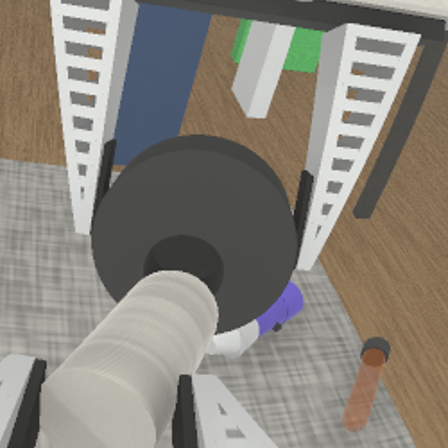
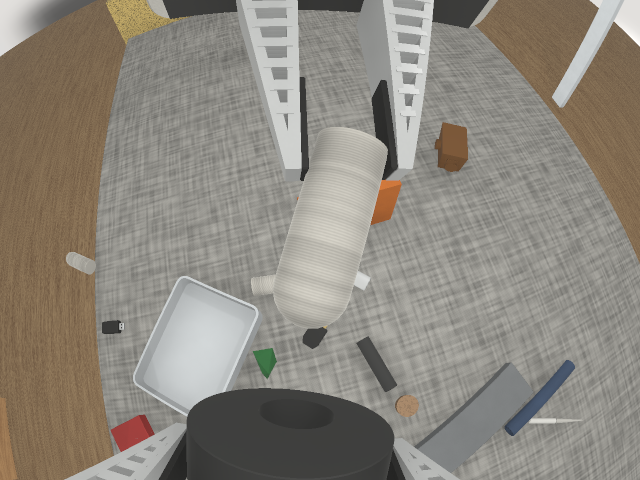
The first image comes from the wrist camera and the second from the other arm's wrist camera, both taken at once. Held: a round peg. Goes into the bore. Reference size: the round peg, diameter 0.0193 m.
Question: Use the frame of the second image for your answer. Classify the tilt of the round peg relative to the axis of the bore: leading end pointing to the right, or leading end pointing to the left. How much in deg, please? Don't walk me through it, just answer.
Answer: left, 10.5°
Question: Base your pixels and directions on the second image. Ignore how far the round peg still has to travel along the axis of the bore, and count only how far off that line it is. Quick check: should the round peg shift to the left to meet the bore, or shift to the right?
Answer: It should shift to the right.
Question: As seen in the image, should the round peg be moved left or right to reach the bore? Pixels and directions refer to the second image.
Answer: Right
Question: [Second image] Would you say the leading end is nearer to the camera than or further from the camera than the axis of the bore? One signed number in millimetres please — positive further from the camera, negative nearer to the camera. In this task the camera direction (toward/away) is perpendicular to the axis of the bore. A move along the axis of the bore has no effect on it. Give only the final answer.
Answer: -6.1
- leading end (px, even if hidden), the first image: (183, 297)
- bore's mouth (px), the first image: (183, 271)
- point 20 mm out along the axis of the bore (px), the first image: (175, 306)
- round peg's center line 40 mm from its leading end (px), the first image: (115, 394)
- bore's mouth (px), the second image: (296, 412)
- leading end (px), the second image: (301, 326)
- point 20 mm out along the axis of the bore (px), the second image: (303, 345)
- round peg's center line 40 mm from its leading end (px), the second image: (344, 175)
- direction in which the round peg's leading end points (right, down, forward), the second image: [-0.28, 0.95, -0.12]
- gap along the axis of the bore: 26.2 mm
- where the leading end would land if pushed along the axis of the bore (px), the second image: (291, 421)
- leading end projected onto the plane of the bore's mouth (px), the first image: (192, 251)
